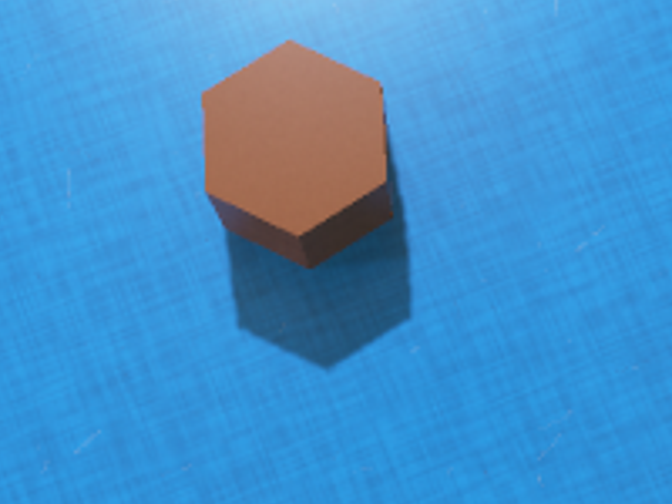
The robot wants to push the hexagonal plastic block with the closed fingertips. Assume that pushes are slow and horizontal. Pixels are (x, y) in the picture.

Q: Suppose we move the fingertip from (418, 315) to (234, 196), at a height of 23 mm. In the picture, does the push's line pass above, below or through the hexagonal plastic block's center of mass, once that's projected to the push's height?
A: Below it

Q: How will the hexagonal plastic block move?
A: It slides, and turns clockwise by about 45° (seen from above).
